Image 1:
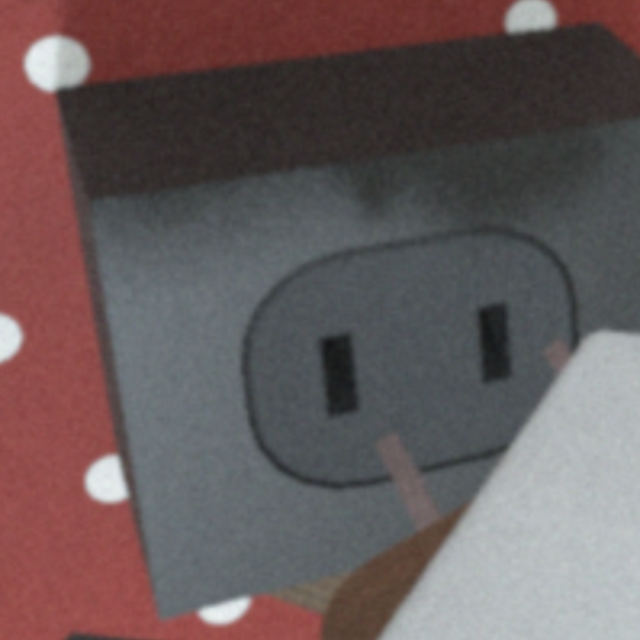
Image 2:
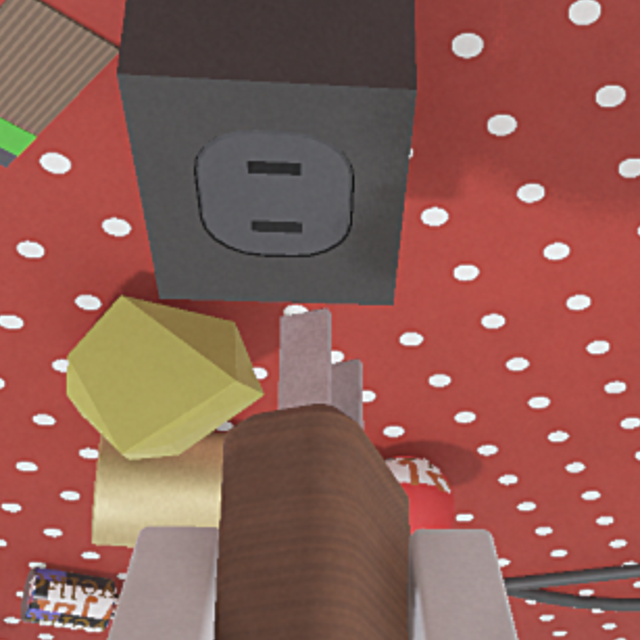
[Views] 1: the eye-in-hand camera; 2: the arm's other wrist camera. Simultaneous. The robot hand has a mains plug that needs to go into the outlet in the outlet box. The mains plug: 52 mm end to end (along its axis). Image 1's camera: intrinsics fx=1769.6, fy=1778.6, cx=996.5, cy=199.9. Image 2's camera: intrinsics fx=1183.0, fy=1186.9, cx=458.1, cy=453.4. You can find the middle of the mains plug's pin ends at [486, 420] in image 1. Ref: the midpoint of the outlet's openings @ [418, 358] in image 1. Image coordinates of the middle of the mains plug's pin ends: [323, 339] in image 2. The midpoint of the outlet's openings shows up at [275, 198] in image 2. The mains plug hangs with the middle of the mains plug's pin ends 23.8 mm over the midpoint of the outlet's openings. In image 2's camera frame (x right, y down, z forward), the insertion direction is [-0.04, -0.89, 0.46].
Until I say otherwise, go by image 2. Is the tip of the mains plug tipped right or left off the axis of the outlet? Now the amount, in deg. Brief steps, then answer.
Tip at [323, 339]
30 mm back along its center line: [320, 549]
If it were straight, that would be at [320, 549]
The difference has a component of 0.9 px right
At about 8.34 px/mm, that's 0.9 / 8.34 = 0.1 mm
Its tail end leans asin(0.1 / 30) = 0° that way
Answer: 0°
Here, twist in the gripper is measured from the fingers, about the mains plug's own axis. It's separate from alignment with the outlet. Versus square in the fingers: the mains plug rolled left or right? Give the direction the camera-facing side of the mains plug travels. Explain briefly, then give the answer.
Across its tip, its midline runs from [300, 343] to [345, 335]
Square in the fingers, that would run from [299, 338] to [347, 339]
So it's rolled about 20° left
Answer: left
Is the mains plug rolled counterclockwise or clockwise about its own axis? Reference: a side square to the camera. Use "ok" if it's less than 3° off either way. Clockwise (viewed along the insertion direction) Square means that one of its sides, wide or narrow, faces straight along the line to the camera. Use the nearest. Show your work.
Across its tip, its midline runs from [300, 343] to [345, 335]
Square to the camera, that would run from [299, 338] to [347, 339]
So it's rolled about 20° counterclockwise
Answer: counterclockwise
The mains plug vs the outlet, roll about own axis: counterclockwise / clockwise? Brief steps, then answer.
Across its tip, its midline runs from [300, 343] to [345, 335]
Matched to the outlet, that would run from [299, 338] to [347, 339]
So it's rolled about 20° counterclockwise
Answer: counterclockwise
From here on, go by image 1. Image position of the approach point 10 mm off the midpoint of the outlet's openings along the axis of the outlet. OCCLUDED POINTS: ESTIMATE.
[451, 414]
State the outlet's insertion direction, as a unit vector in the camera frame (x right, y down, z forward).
[-0.51, -0.37, 0.78]
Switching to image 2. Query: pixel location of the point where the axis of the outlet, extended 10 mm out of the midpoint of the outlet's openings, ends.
[273, 256]
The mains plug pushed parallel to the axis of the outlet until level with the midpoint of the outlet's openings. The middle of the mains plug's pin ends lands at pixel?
[325, 197]
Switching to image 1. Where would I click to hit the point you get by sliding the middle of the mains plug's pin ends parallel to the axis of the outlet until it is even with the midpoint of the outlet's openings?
[402, 284]
